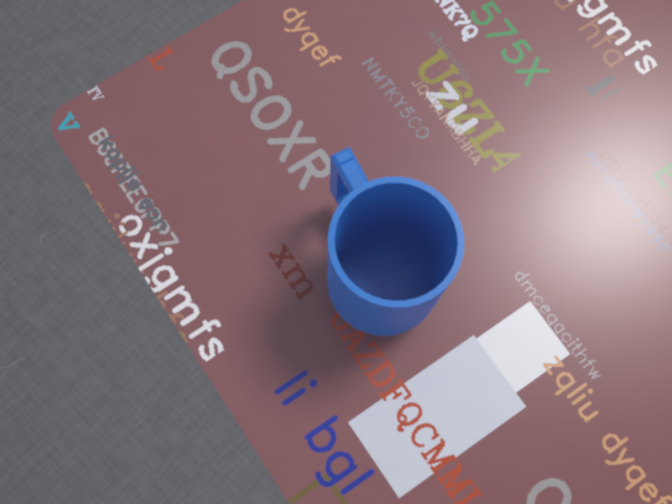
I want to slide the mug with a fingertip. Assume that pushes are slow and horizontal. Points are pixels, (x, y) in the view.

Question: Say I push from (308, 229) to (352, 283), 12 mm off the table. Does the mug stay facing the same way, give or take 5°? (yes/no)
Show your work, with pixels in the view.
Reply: In the view, it goes mostly down.
The center of mass is at (383, 256). Projected to the push's height, it's at (380, 267).
The push's line passes left of the center of mass.
Pushing down, left of the center of mass, turns it counterclockwise.
Answer: no
